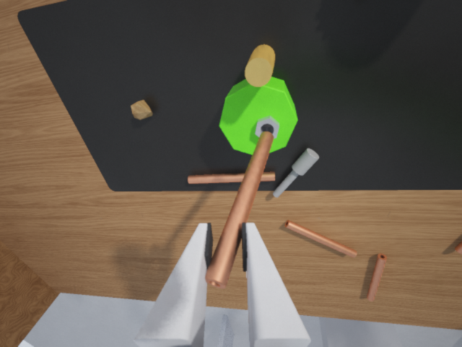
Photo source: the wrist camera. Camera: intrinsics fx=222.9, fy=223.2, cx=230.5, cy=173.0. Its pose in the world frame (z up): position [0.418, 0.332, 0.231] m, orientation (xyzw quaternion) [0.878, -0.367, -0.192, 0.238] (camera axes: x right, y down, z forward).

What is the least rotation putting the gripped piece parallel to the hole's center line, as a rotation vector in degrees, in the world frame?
[-2, 17, 0]

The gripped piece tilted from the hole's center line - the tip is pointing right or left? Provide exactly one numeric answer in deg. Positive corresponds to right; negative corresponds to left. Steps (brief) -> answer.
Tip at (266, 137)
50 mm back along its center line: (249, 185)
If it were straight, that would be at (264, 173)
The difference has a component of 14.0 px left
At about 1.65 px/mm, that's 14.0 / 1.65 = 8.5 mm
Its back end leans asin(8.5 / 50) = 10° that way, so its tip points right
So: +10

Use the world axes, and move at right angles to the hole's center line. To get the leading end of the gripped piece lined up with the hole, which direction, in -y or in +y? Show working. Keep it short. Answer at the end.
Move right ≈ -0.3 mm, along [0.68, -0.73, 0.00]
Move away from the camera ≈ 3.8 mm, along [-0.73, -0.68, 0.00]
y: -0.3 × -0.73 + 3.8 × -0.68 = -2.4 mm
So: -y

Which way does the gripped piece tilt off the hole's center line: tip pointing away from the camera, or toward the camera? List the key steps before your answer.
Tip at (266, 137)
50 mm back along its center line: (249, 185)
If it were straight, that would be at (264, 173)
The difference has a component of 15.3 px away from the camera
At about 1.33 px/mm, that's 15.3 / 1.33 = 11.5 mm
Its back end leans asin(11.5 / 50) = 13° that way, so its tip points toward the camera
So: toward

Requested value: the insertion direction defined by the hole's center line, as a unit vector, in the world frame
[0.00, 0.00, -1.00]

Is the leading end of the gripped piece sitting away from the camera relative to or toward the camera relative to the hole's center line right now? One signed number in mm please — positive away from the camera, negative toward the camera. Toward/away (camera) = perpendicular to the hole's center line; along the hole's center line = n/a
-3.8

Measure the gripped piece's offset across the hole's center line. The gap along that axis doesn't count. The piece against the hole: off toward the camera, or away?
toward the camera

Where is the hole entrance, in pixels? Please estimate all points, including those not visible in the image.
(267, 130)

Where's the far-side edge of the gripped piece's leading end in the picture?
(266, 142)

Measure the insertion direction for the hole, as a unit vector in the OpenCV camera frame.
[0.16, -0.56, 0.81]

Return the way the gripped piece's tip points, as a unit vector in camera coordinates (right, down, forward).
[0.32, -0.71, 0.62]

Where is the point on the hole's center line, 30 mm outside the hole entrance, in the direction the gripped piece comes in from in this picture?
(265, 146)

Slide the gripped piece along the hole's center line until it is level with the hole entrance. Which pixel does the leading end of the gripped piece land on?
(267, 126)
